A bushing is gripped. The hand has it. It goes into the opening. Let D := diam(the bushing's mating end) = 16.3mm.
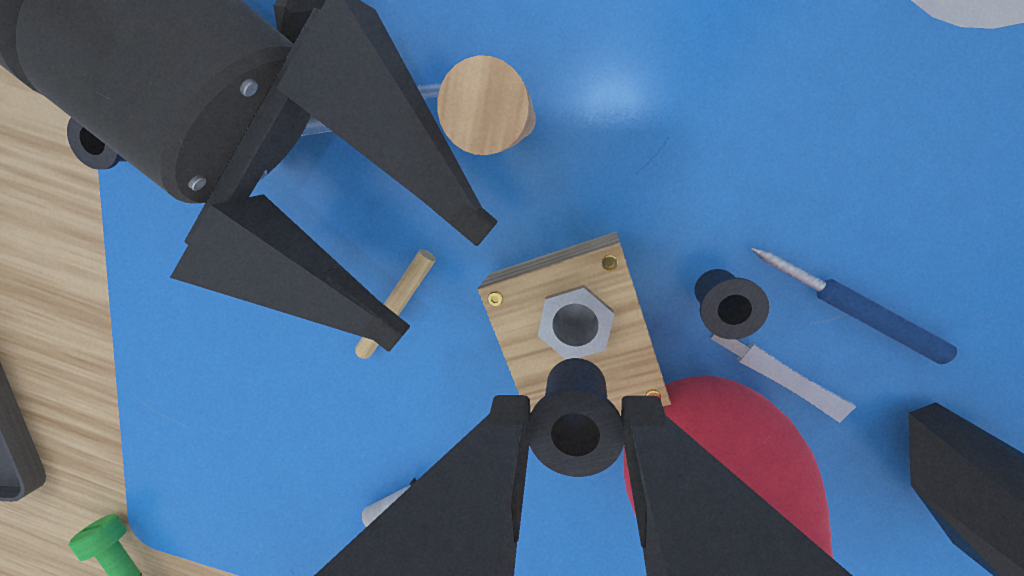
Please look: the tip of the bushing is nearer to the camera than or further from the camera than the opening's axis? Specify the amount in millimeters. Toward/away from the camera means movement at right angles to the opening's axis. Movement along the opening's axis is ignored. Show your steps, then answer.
Leading end at (576, 385), opening at (575, 325)
Gap along the axis ≈ 41.7 mm
Pushed straight in, it lands at (579, 329)
Its miss has a component of 4.1 px further from the camera
Scale that way ≈ 2.58 px/mm
Offset = 4.1 / 2.58 = 1.6 mm
Answer: 1.6 mm further
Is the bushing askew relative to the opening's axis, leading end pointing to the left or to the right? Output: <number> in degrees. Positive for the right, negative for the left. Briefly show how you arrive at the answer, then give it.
Leading end at (576, 385)
20 mm back along its center line: (575, 423)
If it were straight, that would be at (573, 425)
The difference has a component of 1.5 px to the right
At about 4.27 px/mm, that's 1.5 / 4.27 = 0.4 mm
Its tail end leans asin(0.4 / 20) = 1° that way, so its leading end points to the left
Answer: -1
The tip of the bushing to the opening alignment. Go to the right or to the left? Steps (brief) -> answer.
Leading end at (576, 385), opening at (575, 325)
Gap along the axis ≈ 41.7 mm
Pushed straight in, it lands at (579, 329)
Its miss has a component of 4.3 px to the right
Scale that way ≈ 2.79 px/mm
Offset = 4.3 / 2.79 = 1.5 mm
Answer: Left
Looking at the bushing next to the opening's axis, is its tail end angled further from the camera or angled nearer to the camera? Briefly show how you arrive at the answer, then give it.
Leading end at (576, 385)
20 mm back along its center line: (575, 423)
If it were straight, that would be at (573, 425)
The difference has a component of 2.3 px nearer to the camera
At about 3.68 px/mm, that's 2.3 / 3.68 = 0.6 mm
Its tail end leans asin(0.6 / 20) = 2° that way, so its leading end points further from the camera
Answer: Nearer
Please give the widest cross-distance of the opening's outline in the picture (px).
46
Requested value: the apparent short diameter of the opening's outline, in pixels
43
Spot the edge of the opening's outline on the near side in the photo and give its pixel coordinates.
(576, 303)
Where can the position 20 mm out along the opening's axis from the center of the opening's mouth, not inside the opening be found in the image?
(573, 347)
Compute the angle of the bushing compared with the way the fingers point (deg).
6
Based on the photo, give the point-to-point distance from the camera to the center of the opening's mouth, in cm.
17.1 cm
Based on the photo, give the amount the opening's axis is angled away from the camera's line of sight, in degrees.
21
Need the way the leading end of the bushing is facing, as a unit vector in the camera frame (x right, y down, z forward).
[0.14, -0.26, 0.96]
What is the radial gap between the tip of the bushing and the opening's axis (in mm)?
2.2
